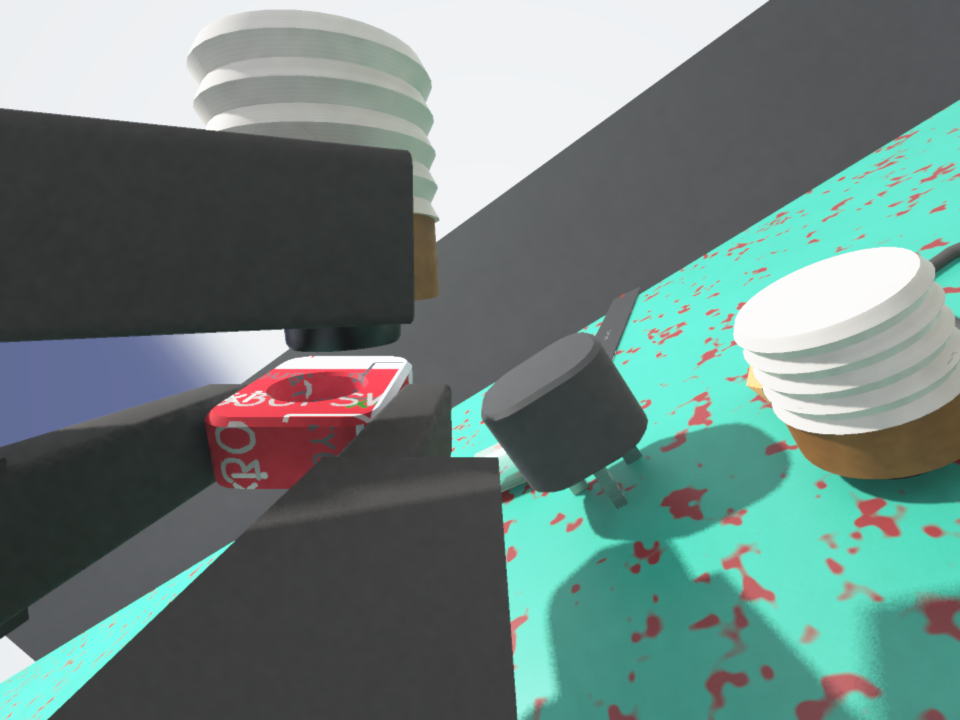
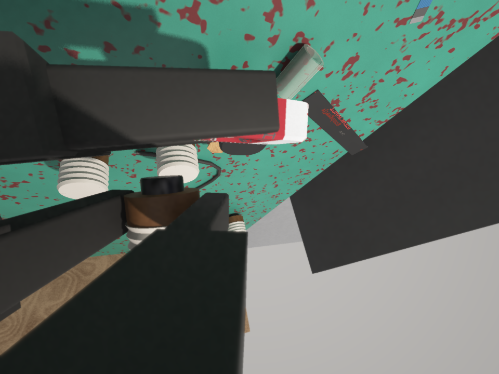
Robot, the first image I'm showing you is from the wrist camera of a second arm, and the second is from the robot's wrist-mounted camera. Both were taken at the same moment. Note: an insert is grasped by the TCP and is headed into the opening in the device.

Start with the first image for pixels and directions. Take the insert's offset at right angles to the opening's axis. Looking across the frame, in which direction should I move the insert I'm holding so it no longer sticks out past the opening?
To the left.

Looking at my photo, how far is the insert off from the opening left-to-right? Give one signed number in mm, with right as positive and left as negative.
+6.1 mm

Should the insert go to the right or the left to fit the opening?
It should go to the left.

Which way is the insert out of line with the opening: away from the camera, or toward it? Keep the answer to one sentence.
It is out of line toward the camera.

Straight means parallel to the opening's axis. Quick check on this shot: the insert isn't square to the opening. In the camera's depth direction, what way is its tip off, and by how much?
Toward the camera, 4.7°

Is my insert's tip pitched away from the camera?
No.

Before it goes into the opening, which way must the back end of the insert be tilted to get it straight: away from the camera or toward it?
The back end must be tilted 4.7° toward the camera.
